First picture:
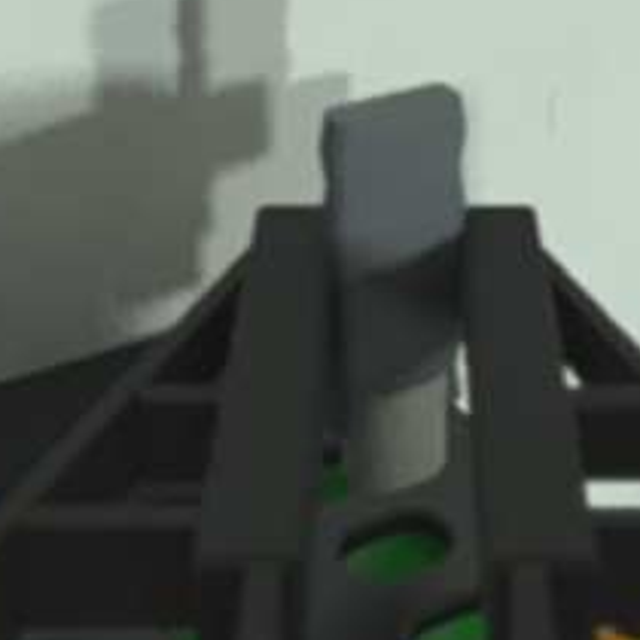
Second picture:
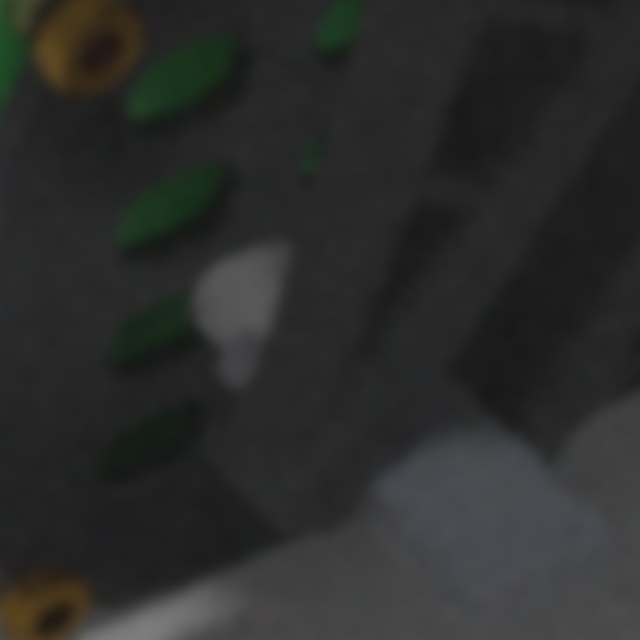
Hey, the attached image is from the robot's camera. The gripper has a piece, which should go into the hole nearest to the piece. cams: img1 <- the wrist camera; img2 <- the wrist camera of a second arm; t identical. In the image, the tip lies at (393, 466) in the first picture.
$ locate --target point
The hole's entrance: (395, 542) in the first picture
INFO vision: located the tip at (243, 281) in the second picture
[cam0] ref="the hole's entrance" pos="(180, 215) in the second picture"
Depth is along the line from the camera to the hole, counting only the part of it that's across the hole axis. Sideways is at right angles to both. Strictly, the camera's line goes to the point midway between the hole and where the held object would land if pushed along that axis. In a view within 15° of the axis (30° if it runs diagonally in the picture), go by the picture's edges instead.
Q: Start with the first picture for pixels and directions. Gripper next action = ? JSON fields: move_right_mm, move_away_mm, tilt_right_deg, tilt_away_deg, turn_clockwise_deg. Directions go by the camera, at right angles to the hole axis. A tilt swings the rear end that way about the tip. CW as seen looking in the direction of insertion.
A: {"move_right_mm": 0.1, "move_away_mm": -0.2, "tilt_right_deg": 0, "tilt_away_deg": 0, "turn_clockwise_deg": 0}

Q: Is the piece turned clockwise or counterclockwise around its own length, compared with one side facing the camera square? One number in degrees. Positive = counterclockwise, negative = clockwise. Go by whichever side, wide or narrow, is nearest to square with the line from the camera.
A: 30.8

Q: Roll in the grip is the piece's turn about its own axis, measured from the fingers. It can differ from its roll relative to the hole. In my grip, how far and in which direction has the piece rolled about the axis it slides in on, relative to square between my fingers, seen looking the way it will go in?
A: 30.9° counterclockwise

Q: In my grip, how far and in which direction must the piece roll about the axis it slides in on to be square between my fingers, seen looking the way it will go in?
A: 30.9° clockwise
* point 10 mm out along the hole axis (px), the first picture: (395, 428)
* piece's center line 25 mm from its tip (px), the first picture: (393, 155)
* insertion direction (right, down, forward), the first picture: [0.00, 0.94, 0.34]
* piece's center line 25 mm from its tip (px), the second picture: (503, 543)
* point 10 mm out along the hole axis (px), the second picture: (276, 312)
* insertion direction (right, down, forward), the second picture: [-0.47, -0.59, 0.65]
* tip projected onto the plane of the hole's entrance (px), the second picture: (180, 218)
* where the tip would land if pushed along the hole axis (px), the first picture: (393, 541)
